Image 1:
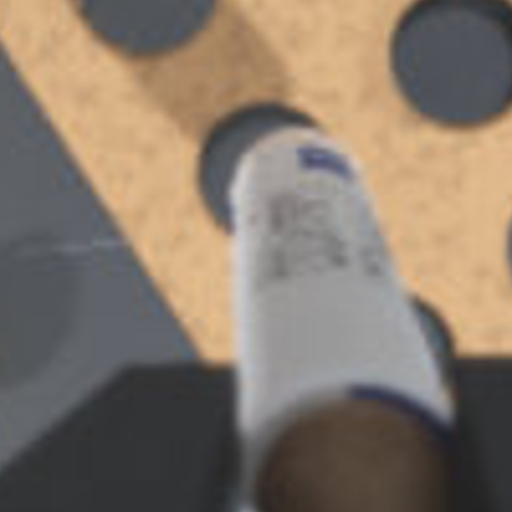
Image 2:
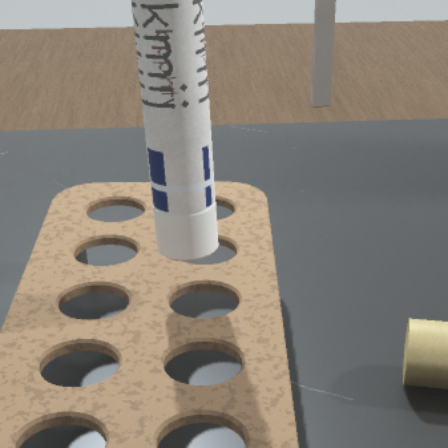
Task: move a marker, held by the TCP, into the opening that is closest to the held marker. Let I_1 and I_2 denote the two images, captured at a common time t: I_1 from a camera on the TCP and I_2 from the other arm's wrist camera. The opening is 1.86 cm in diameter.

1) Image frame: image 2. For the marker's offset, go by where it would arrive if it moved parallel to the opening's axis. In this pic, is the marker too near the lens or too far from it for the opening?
Too far
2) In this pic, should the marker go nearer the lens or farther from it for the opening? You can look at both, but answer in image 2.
Nearer
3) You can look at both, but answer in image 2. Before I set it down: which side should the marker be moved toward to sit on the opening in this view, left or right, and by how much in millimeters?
Right, 3.7 millimeters
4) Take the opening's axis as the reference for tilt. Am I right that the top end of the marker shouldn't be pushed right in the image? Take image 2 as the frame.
No
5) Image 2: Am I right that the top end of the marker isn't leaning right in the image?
Yes
